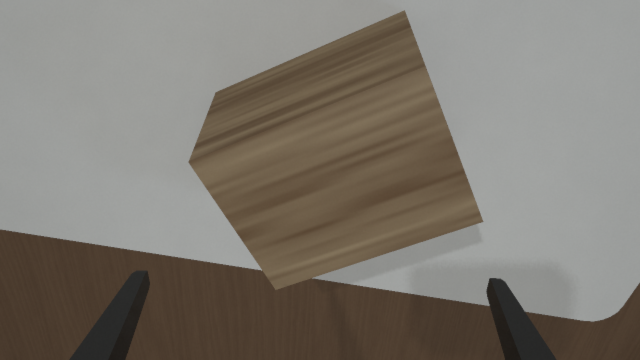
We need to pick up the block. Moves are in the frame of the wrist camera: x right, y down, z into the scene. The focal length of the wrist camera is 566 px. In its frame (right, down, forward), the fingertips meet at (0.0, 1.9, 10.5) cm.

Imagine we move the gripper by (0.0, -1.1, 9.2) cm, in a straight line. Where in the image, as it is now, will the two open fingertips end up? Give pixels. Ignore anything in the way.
(227, 201) and (408, 205)

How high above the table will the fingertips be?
3.0 cm

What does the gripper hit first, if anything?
The block
